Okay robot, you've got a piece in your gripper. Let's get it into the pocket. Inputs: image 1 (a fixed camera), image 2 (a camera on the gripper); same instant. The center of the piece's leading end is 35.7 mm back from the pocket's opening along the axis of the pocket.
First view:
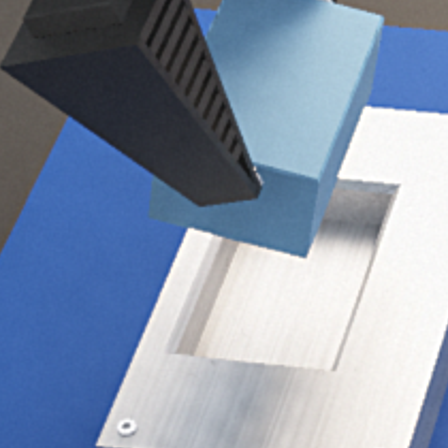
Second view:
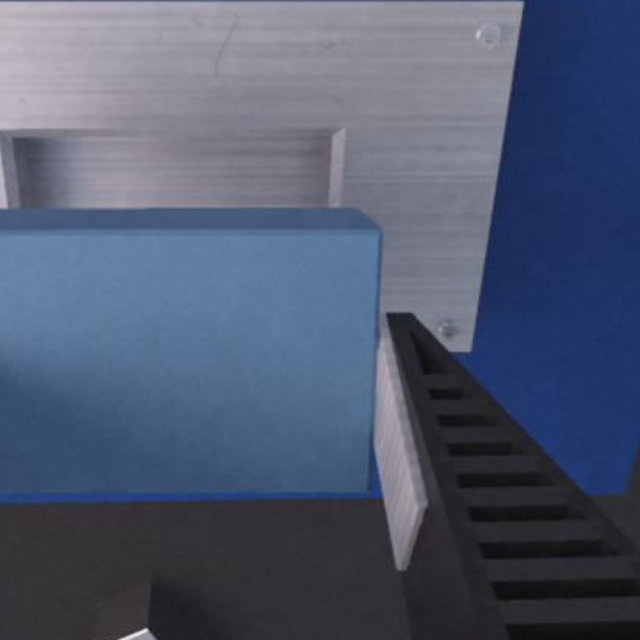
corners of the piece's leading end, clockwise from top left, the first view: (225, 57), (367, 94), (304, 258), (151, 218)
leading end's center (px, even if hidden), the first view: (263, 154)
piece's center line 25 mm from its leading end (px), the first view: (274, 75)
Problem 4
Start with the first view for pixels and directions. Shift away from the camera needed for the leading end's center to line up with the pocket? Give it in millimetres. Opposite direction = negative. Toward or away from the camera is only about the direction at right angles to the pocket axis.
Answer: -0.5
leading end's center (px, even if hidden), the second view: (167, 322)
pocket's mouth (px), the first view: (286, 265)
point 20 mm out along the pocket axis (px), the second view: (171, 275)
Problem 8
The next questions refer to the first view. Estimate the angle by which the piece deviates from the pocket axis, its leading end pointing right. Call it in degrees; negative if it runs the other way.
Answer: -12
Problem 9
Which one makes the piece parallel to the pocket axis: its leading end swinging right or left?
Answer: right
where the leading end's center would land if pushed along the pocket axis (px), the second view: (175, 240)
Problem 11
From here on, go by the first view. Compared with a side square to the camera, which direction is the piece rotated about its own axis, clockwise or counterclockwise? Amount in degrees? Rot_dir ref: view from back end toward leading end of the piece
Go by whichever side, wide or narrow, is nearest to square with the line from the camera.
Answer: clockwise, 10°
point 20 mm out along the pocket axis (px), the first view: (276, 204)
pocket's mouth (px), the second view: (175, 234)
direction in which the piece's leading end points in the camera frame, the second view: [0.00, -0.28, 0.96]
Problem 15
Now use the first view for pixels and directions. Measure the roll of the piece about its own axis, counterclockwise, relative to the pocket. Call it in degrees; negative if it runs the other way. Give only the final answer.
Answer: 0
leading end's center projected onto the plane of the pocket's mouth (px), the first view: (280, 264)
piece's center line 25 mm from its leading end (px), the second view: (154, 367)
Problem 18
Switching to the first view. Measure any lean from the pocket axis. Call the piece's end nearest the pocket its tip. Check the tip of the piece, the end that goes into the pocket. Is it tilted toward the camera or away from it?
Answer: Away from it
